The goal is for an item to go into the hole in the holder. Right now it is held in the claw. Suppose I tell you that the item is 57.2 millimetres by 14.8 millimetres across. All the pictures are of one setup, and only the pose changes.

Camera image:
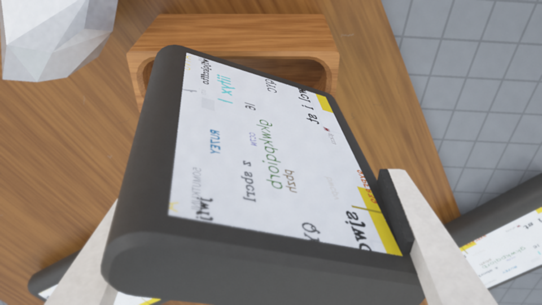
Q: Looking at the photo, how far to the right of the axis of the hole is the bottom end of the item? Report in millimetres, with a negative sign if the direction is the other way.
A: 4.8
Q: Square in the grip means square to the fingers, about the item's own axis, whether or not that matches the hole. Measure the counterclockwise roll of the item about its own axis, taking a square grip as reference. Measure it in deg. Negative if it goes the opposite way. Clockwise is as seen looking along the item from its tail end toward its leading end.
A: -22
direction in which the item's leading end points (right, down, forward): [-0.13, -0.61, 0.78]
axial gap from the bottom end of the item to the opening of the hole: 4.6 mm

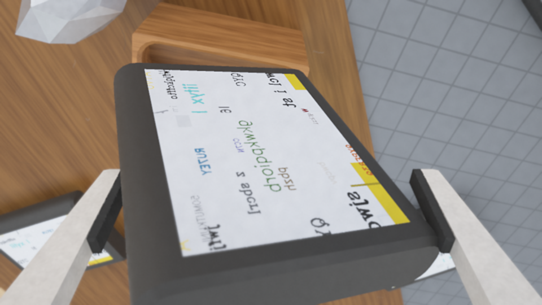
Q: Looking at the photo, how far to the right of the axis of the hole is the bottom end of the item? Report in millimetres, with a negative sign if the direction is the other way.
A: 0.0
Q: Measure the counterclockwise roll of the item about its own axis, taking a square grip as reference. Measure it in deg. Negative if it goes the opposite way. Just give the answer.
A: -12
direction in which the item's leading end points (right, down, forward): [-0.33, -0.62, 0.71]
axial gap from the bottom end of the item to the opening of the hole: 28.9 mm

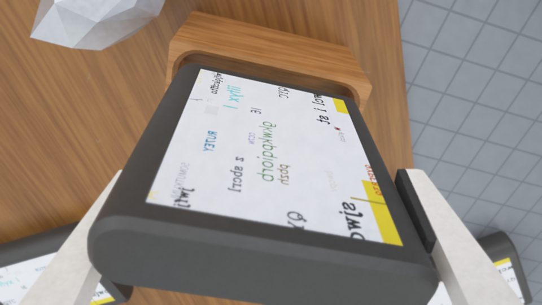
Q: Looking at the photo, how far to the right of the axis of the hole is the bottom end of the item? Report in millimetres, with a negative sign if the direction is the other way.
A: 0.1
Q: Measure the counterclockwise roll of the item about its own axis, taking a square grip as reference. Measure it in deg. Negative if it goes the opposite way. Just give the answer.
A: -13
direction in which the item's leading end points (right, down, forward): [-0.01, -0.53, 0.85]
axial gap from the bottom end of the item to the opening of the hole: 4.6 mm
